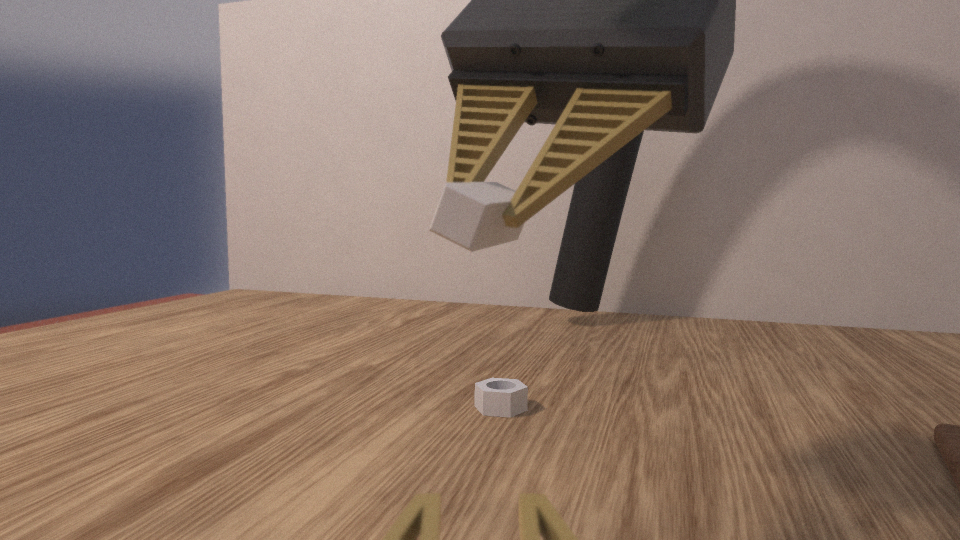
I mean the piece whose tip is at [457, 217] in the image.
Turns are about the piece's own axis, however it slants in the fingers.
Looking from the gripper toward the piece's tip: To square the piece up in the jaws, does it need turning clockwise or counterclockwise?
Clockwise

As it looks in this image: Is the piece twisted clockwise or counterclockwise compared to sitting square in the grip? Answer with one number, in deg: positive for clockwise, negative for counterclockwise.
17

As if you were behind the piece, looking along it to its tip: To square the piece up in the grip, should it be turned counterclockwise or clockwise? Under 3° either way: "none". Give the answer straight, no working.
Clockwise

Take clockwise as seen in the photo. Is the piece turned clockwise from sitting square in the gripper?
Yes
